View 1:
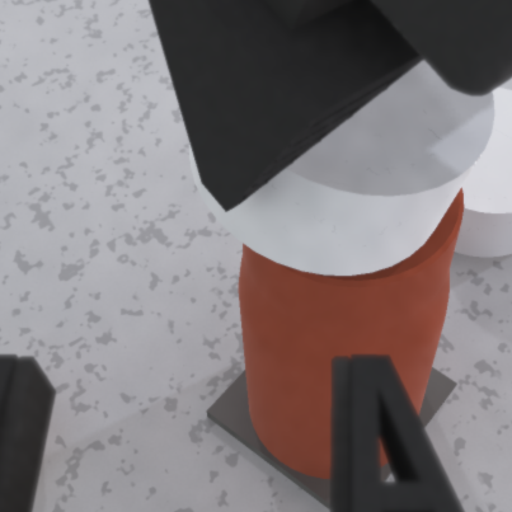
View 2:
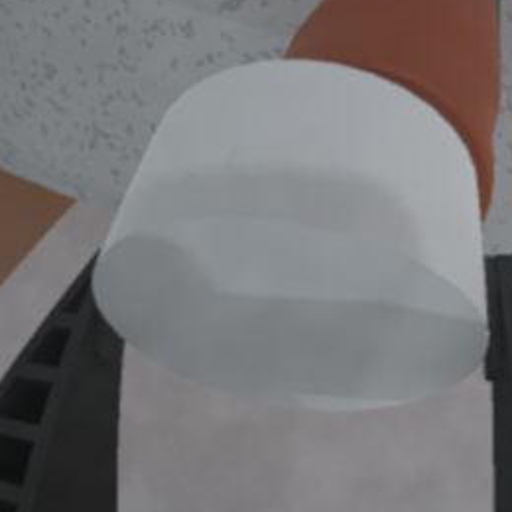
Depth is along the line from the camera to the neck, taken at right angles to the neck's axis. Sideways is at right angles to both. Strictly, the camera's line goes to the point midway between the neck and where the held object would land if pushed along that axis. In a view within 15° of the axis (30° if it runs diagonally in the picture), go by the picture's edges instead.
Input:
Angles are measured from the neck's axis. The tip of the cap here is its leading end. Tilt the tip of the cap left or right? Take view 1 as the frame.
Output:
Right
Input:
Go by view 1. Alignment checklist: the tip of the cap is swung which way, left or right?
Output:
left
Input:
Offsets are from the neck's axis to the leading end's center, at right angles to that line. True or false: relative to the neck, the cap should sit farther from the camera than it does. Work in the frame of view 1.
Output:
True
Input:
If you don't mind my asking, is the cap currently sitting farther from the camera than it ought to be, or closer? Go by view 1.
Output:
closer
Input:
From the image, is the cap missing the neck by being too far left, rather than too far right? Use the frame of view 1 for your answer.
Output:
Yes
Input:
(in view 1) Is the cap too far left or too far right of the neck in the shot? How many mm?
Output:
Left, 7 mm
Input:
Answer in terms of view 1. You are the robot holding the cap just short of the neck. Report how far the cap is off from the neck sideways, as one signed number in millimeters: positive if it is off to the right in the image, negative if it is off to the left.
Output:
-7 mm
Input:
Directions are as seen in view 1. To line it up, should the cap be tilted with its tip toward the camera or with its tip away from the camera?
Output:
Tilt it 2° with its tip toward the camera.
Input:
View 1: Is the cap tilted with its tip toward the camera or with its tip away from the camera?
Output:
It's tilted 2° with its tip away from the camera.
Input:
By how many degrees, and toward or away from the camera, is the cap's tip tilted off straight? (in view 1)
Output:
2 degrees, away from the camera.
